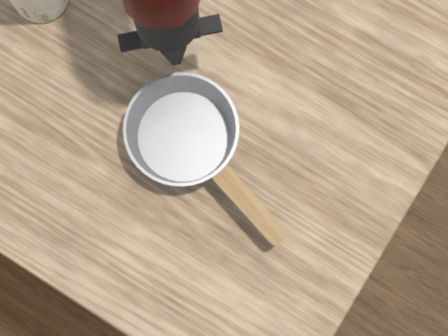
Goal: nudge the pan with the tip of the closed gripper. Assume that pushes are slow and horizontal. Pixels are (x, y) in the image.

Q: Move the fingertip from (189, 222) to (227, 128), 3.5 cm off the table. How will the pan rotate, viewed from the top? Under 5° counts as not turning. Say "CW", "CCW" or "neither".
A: CCW
